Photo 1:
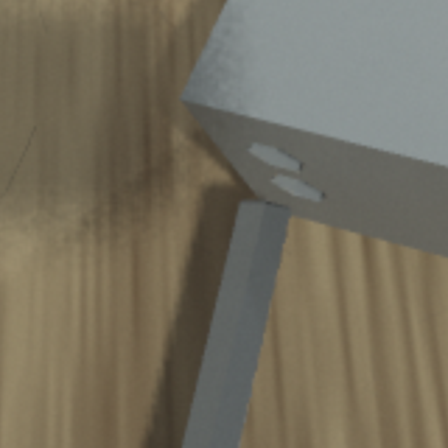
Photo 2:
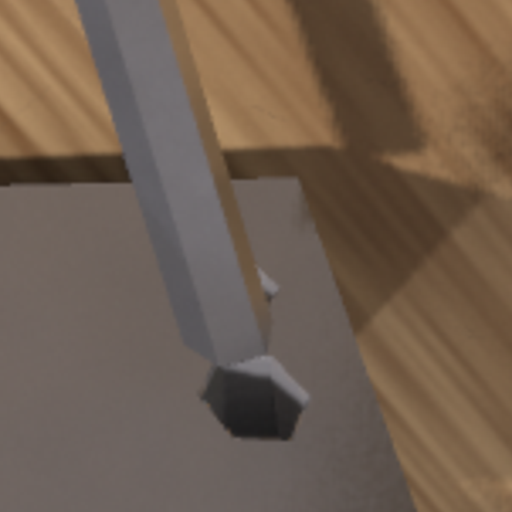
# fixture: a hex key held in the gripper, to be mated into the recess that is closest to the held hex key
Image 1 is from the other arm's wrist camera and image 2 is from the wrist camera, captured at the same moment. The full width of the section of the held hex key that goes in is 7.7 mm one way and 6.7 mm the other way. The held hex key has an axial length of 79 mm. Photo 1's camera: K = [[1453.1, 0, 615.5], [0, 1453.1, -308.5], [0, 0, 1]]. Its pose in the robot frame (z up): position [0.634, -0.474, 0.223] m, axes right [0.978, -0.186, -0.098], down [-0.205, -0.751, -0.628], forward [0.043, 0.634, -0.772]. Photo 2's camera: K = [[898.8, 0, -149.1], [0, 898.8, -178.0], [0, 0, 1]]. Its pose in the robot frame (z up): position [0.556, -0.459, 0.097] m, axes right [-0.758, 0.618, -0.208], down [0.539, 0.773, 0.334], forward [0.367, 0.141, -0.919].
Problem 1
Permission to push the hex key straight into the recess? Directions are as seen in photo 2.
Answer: No. Swing the hex key's tail end 9° to the right and 7° nearer to the camera, pivoting on its leading end. Roll it 12° clockwise, as seen from its tail end. Shift the hex key 1.4 mm to the right. Then guide it straight in.
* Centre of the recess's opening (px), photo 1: [276, 157]
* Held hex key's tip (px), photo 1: [266, 205]
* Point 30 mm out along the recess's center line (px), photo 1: [177, 387]
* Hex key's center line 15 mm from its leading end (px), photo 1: [239, 326]
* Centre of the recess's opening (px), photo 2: [253, 395]
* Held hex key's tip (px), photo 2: [229, 337]
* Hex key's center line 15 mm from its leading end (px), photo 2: [180, 180]
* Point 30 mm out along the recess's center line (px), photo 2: [220, 103]
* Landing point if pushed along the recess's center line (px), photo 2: [235, 392]
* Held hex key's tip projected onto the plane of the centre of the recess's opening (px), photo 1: [285, 160]
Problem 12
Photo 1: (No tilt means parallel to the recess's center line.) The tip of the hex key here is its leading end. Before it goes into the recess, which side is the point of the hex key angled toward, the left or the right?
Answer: It's angled toward the left.
